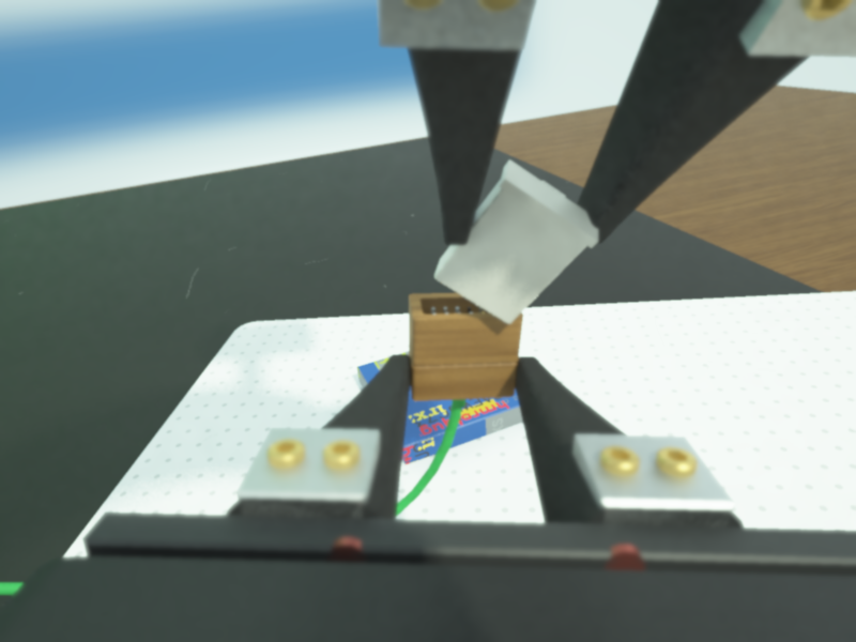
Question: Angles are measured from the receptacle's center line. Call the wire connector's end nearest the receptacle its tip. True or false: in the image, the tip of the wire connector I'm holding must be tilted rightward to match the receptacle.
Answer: True
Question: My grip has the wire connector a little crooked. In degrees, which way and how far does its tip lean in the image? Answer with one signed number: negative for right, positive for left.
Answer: 30°
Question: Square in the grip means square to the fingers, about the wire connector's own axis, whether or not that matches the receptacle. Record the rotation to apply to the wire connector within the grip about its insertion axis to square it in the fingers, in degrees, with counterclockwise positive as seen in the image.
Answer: +20°
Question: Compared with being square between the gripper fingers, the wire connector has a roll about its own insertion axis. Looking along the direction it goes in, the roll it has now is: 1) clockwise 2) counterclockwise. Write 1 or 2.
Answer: 1
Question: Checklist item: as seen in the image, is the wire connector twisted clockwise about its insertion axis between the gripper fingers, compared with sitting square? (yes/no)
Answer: Yes
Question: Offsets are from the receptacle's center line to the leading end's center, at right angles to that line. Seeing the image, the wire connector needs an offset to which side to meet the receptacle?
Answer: The left
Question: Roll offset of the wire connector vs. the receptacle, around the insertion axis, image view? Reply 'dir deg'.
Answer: cw 15
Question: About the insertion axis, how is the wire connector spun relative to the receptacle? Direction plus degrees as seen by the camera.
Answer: CW 15°
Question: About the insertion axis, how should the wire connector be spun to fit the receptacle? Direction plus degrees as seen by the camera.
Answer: CCW 15°
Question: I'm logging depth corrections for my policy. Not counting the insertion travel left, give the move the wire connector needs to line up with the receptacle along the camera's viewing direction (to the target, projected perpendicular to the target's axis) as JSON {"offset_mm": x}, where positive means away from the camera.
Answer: {"offset_mm": 4.8}
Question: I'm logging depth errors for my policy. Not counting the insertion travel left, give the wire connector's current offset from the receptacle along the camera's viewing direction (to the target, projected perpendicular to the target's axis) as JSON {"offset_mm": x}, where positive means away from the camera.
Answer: {"offset_mm": -4.8}
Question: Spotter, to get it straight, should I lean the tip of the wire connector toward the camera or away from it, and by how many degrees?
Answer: Toward the camera, 15°
